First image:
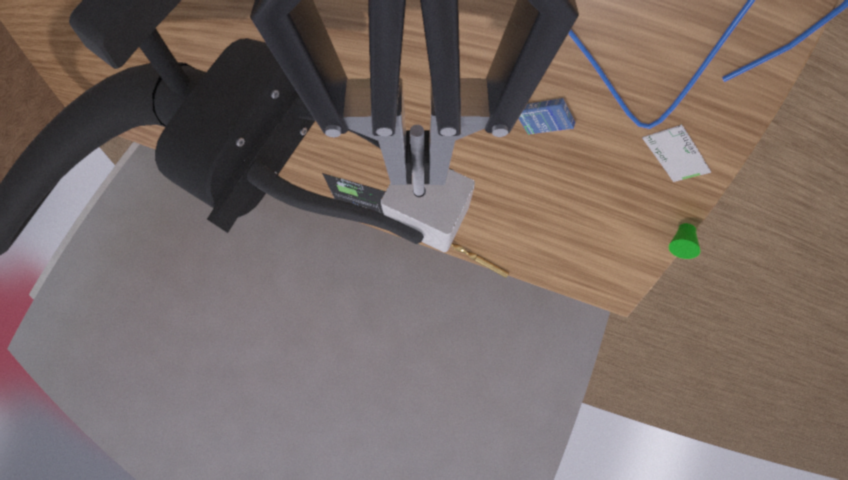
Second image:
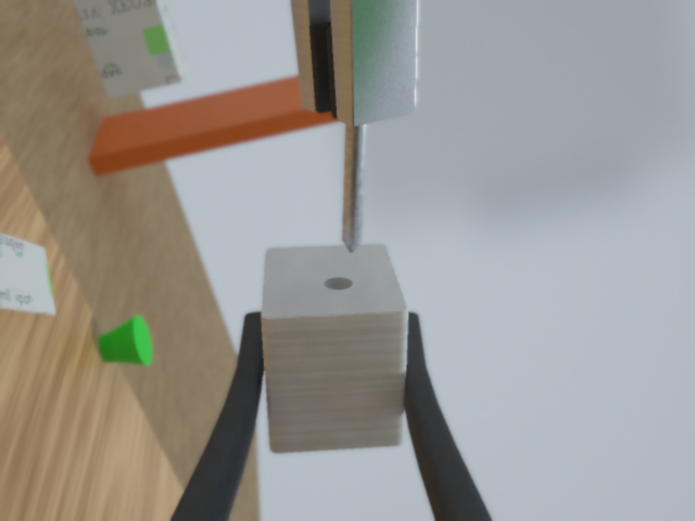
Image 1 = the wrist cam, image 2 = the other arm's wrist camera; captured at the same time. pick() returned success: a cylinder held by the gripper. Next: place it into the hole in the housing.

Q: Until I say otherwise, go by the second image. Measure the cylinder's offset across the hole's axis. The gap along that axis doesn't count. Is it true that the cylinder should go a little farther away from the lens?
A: No

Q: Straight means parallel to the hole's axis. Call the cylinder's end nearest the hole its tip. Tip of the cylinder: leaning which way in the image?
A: Left

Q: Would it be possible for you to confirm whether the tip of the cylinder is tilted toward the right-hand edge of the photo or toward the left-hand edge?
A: It is tilted toward the left-hand edge.

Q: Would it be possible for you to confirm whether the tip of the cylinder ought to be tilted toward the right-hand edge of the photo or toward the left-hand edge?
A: It ought to be tilted toward the right-hand edge.

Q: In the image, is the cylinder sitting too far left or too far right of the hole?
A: Right

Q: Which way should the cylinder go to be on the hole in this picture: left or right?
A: left

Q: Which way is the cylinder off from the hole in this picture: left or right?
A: right
